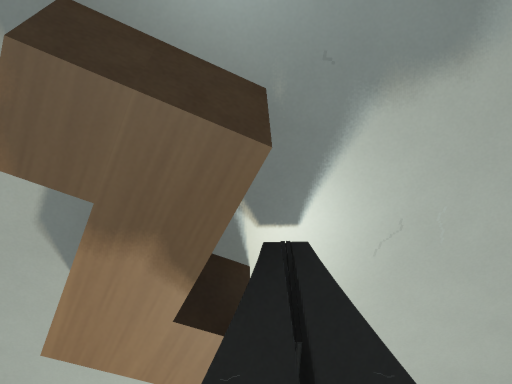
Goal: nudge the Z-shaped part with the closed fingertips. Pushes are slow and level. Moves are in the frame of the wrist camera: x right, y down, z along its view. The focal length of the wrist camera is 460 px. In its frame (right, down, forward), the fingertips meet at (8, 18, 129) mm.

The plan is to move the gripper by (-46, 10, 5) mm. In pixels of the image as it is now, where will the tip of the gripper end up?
(127, 287)

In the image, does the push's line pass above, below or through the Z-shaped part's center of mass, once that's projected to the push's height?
Below it

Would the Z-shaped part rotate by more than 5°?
Yes

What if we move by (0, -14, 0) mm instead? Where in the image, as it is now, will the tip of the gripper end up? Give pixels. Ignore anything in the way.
(285, 206)
